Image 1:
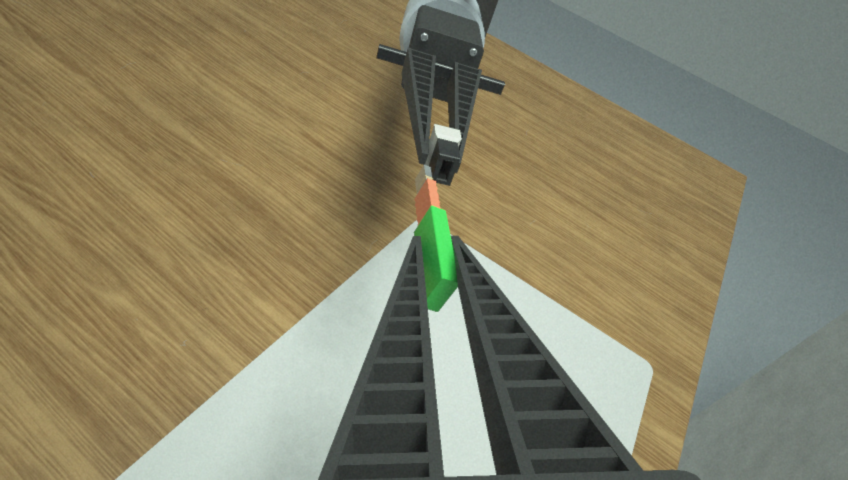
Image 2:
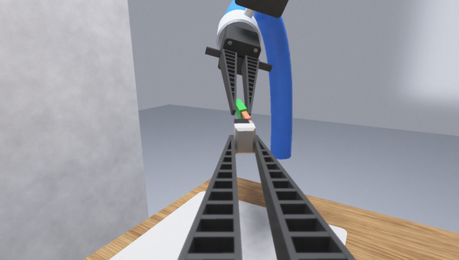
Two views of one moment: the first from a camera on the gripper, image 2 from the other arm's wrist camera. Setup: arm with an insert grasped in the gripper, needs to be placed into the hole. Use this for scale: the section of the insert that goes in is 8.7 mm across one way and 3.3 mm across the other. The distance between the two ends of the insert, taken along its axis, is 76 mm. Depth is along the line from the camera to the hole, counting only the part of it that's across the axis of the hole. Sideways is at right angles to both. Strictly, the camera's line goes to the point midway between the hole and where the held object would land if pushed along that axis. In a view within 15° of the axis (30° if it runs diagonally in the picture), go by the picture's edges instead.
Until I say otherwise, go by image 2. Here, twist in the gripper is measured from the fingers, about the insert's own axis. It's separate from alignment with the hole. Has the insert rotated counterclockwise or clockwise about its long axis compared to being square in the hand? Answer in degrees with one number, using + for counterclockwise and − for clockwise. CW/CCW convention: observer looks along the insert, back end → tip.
-27
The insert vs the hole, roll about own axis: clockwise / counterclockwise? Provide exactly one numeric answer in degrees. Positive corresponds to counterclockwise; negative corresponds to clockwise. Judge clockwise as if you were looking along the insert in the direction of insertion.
-12
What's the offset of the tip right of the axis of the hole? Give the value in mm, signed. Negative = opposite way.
8.1
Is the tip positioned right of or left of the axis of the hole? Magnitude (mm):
right, 8.1 mm
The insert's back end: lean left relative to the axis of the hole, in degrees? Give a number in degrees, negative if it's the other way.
3
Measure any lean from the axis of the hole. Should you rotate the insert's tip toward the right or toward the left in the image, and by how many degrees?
Toward the left, 3°
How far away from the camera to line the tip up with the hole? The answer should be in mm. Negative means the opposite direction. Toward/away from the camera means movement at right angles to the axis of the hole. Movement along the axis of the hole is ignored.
-6.4
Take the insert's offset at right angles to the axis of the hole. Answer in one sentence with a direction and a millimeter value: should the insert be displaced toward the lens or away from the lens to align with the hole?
It should be displaced 6.4 mm toward the lens.
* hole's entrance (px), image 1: (445, 170)
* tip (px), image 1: (422, 172)
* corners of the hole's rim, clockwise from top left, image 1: (443, 160), (453, 162), (446, 180), (437, 178)
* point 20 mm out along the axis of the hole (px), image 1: (448, 195)
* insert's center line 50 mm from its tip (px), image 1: (432, 245)
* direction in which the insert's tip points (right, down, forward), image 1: [-0.09, -0.65, 0.75]
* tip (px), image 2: (253, 131)
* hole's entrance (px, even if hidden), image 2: (240, 128)
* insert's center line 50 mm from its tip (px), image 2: (242, 113)
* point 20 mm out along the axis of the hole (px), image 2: (237, 120)
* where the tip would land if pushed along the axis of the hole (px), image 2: (253, 131)
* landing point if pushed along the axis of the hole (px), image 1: (422, 171)
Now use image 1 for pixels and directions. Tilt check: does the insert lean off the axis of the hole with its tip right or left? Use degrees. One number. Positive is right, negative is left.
-3
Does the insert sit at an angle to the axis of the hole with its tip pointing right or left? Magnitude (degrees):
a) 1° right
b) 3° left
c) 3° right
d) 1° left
b
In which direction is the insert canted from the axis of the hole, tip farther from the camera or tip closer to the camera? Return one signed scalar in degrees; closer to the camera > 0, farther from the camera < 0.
1
